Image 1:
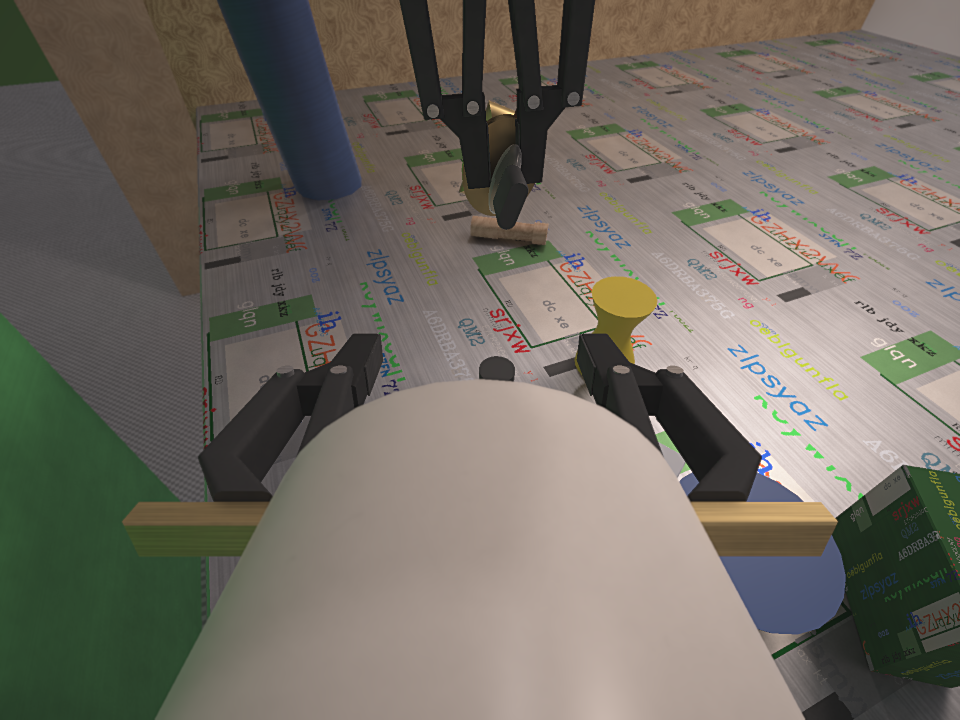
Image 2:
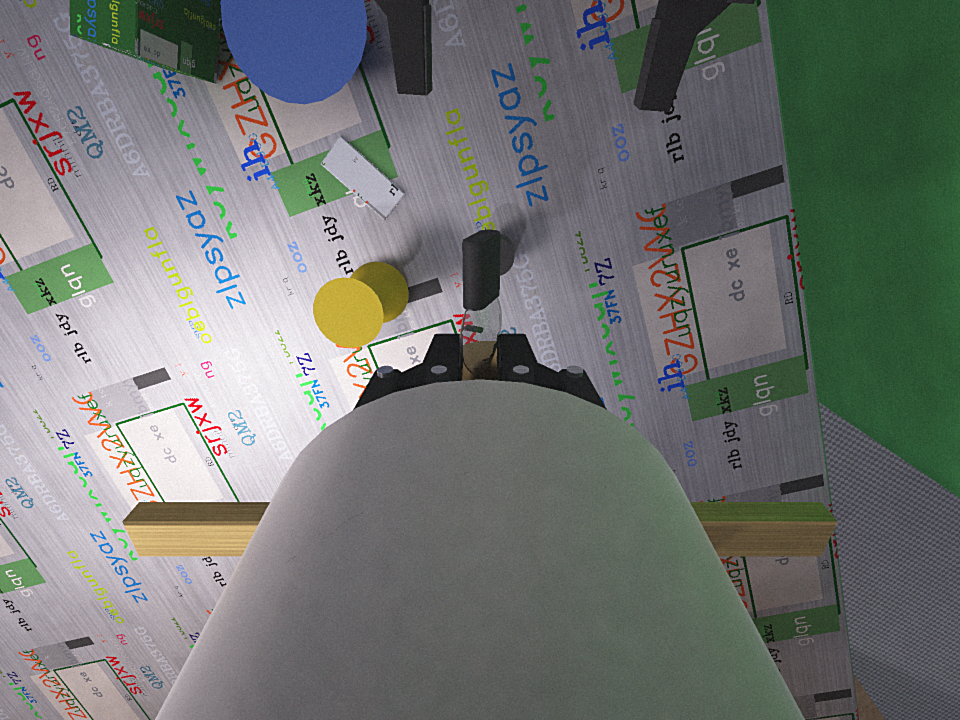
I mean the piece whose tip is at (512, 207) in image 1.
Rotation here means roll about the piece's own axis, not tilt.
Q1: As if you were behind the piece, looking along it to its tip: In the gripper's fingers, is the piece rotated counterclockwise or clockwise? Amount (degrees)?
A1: Counterclockwise, 24°
